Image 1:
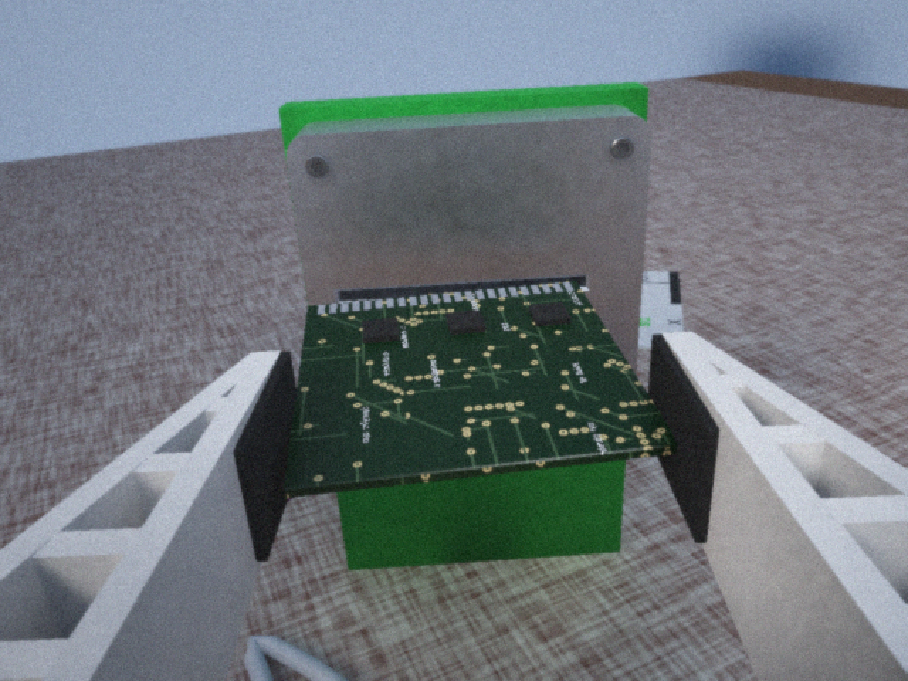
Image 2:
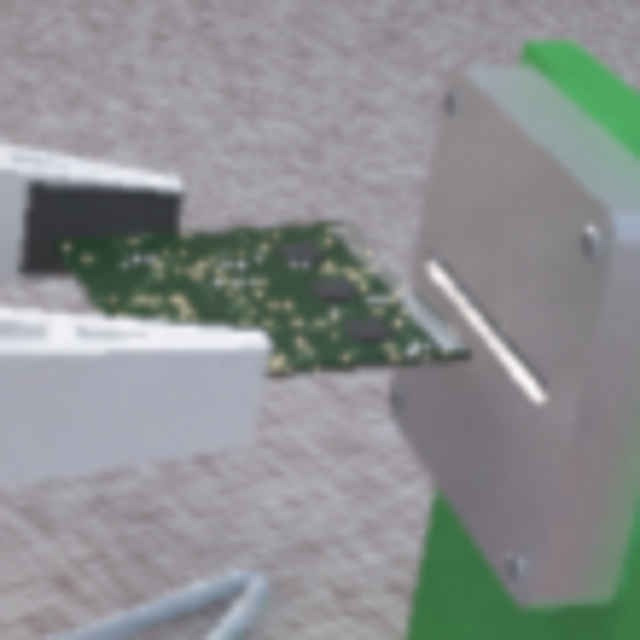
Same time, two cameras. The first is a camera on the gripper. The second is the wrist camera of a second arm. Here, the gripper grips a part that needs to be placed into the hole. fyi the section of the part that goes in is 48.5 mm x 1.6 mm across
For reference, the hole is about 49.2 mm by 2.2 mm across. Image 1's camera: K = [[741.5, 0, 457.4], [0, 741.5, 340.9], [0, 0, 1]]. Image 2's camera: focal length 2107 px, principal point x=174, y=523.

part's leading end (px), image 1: x=444, y=296
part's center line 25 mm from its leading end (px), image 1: x=461, y=367
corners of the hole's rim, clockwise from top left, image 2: x=429, y=249, x=543, y=384, x=540, y=398, x=427, y=261
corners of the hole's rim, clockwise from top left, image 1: x=337, y=292, x=586, y=277, x=586, y=287, x=338, y=302
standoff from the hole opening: 12.1 mm
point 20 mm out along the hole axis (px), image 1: x=468, y=333
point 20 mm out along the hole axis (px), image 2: x=361, y=319
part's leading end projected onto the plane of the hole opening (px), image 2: x=477, y=286
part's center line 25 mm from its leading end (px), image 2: x=254, y=298
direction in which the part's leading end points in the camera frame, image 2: [0.95, -0.11, 0.30]
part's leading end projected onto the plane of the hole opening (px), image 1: x=442, y=272

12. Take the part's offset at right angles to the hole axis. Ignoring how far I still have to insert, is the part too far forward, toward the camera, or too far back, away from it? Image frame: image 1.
It's too far forward.
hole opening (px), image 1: x=462, y=290
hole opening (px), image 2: x=481, y=319
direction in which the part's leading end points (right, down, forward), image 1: [-0.12, -0.48, 0.87]

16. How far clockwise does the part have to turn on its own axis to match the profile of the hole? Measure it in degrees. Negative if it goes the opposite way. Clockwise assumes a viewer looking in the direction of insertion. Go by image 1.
0
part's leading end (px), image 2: x=405, y=286

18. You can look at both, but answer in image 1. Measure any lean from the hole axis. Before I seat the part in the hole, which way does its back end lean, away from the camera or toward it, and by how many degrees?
Away from the camera, by 3 degrees.

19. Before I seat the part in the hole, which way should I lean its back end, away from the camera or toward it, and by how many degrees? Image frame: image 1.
Toward the camera, by 3 degrees.

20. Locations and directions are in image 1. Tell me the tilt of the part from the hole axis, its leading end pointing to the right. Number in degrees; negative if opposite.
-4

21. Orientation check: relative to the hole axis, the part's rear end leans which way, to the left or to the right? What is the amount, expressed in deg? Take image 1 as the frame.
4° right
